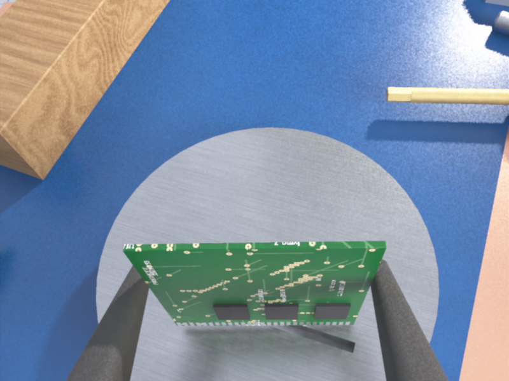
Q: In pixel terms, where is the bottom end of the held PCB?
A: (264, 323)
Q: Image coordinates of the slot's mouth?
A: (267, 319)
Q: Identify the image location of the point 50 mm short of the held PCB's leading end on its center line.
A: (255, 261)
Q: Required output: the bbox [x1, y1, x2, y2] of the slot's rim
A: [185, 289, 355, 353]
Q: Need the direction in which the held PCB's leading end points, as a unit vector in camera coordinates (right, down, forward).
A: [0.06, 0.52, 0.86]
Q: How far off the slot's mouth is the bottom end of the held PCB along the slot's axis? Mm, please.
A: Unclear when looking along the axis: roughly 0 to 13 mm. A side view would settle it.
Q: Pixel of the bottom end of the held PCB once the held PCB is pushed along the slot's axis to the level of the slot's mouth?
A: (265, 326)
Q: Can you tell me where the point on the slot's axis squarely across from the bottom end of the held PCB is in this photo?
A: (266, 316)
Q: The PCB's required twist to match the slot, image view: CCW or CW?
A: CW
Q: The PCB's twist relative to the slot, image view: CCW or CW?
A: CCW
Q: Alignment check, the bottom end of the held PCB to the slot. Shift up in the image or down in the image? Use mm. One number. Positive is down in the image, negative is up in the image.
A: -2.1
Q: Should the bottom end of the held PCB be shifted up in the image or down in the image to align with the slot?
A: up
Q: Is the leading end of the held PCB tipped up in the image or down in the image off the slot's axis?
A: down
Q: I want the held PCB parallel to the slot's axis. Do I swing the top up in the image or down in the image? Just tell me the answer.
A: down
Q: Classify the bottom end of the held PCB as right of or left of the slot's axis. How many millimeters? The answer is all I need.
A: left, 0.7 mm
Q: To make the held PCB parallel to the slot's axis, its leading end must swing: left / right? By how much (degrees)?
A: right, 2 deg
